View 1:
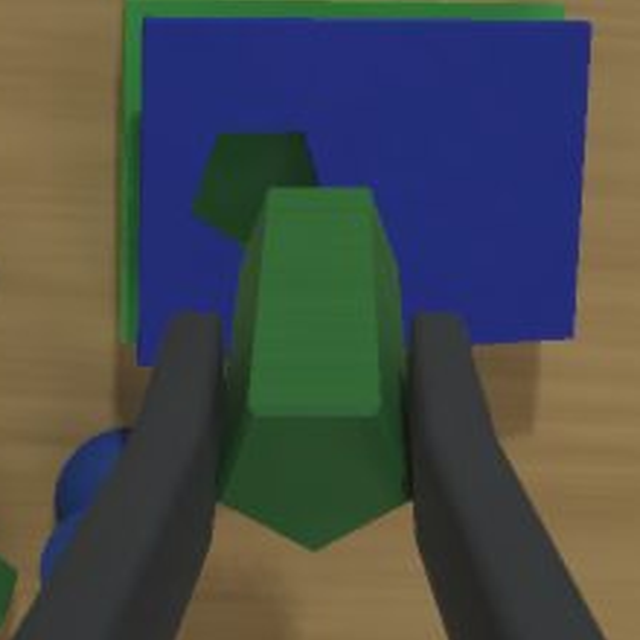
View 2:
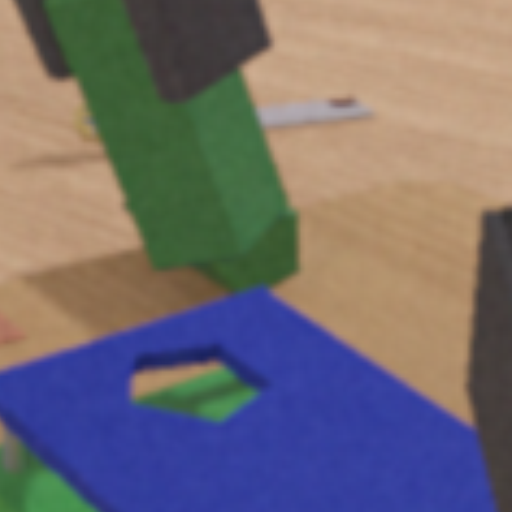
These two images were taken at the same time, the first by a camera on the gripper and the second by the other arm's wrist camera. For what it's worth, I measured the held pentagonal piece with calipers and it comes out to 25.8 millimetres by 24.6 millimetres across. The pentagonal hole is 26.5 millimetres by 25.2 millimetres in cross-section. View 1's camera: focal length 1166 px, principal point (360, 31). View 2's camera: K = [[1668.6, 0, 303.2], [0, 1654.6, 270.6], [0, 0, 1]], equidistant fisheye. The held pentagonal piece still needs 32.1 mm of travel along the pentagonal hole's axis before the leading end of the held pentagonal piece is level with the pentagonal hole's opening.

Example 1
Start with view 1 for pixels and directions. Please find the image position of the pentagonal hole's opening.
(259, 190)
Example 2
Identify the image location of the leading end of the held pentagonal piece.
(319, 242)
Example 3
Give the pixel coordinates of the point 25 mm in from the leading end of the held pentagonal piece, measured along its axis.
(317, 342)
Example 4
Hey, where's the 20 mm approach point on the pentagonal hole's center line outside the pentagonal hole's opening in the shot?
(278, 219)
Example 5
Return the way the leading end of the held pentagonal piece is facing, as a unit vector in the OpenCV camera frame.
[-0.02, -0.41, 0.91]
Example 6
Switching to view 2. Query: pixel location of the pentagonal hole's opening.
(195, 380)
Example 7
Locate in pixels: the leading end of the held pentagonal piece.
(215, 233)
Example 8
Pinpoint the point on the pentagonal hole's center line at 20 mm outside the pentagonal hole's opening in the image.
(199, 283)
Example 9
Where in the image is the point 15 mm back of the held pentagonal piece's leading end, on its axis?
(185, 156)
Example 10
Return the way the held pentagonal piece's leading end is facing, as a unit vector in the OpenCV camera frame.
[0.30, 0.83, 0.48]
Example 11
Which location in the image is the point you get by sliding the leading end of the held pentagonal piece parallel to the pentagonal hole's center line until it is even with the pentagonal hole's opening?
(207, 393)
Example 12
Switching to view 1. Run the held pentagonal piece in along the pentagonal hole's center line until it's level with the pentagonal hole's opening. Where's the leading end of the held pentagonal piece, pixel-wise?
(283, 192)
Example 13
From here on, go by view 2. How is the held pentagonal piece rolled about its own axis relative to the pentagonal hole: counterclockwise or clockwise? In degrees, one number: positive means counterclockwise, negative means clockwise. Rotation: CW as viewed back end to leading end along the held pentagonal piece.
3
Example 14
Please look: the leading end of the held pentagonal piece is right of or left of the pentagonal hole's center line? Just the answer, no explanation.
right
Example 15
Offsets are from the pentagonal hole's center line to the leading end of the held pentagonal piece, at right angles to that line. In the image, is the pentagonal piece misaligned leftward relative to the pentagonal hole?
No
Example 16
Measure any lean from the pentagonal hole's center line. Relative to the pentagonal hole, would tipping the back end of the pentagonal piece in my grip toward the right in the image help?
Yes
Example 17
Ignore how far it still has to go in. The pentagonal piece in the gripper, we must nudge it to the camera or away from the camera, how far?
Away from the camera, 3.9 mm.
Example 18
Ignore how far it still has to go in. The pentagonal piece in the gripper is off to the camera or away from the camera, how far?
To the camera, 3.9 mm.
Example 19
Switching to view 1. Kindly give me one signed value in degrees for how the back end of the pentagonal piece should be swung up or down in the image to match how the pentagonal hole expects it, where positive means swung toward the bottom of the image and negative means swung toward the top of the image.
-17°
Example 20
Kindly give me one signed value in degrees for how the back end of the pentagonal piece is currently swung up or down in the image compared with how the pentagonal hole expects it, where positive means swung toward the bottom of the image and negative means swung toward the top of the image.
+17°
